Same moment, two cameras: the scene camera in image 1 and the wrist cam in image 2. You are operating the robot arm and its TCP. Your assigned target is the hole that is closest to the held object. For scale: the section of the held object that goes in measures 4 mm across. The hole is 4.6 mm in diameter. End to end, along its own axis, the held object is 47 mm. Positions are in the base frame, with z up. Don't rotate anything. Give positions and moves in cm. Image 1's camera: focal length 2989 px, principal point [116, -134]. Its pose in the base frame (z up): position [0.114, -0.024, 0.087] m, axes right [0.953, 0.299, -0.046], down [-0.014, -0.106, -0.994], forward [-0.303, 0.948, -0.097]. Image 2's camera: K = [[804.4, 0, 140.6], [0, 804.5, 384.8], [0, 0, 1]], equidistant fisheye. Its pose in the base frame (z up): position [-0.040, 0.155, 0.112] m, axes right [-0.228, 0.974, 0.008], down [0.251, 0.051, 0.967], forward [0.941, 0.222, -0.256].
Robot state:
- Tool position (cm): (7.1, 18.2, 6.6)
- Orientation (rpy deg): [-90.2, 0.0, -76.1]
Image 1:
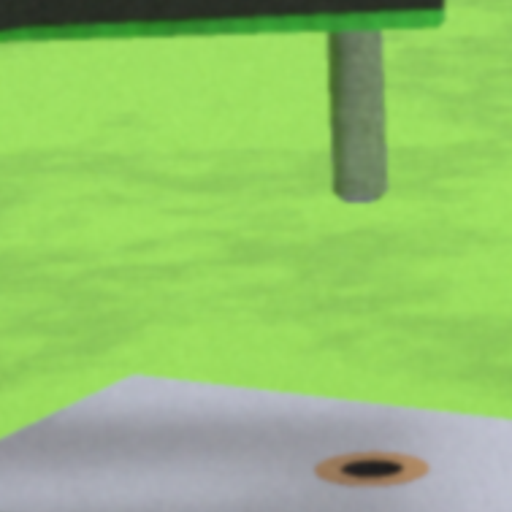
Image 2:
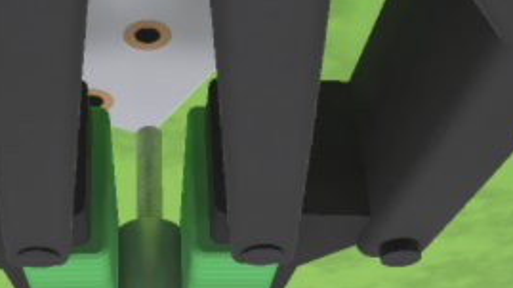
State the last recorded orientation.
[-90.2, 0.0, -76.1]

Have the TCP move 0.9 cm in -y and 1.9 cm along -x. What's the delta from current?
(-1.9, -0.9, 0.0)

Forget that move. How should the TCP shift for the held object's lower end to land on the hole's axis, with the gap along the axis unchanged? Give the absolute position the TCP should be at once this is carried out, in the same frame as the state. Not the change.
(7.1, 18.2, 6.6)
